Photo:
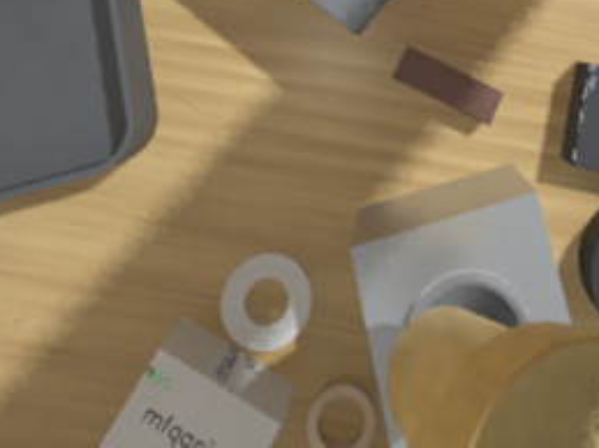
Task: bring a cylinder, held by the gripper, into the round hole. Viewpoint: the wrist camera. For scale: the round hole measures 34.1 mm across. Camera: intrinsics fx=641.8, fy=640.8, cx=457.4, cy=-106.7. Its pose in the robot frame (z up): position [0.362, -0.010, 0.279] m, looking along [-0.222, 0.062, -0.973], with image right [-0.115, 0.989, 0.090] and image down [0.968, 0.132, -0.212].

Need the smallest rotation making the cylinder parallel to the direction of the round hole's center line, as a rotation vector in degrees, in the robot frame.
[6, 16, 0]
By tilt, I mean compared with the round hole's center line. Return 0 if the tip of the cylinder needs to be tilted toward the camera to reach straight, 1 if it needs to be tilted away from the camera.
0
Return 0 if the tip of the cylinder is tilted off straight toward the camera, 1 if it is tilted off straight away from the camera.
1
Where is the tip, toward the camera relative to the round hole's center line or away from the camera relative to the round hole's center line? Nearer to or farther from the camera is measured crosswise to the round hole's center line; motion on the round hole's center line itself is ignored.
Toward
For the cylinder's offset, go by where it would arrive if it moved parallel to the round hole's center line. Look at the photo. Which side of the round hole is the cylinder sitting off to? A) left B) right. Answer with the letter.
A
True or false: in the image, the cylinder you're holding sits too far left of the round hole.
True
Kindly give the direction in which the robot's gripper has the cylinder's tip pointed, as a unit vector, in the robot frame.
[0.28, -0.10, -0.95]
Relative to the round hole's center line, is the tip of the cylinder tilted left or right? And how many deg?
Left, 11°
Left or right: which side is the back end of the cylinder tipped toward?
Right
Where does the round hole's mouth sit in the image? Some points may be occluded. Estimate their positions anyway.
(471, 348)
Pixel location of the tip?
(445, 376)
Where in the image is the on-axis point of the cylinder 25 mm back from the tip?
(466, 396)
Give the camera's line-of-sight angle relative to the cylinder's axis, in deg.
14°
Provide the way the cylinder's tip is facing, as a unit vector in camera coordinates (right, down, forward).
[-0.22, 0.46, 0.86]
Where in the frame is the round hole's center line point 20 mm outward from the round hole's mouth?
(478, 381)
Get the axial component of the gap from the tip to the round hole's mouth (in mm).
31.0 mm
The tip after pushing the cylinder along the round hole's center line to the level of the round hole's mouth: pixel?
(438, 325)
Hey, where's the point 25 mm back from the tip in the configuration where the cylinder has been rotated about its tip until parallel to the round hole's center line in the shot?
(452, 433)
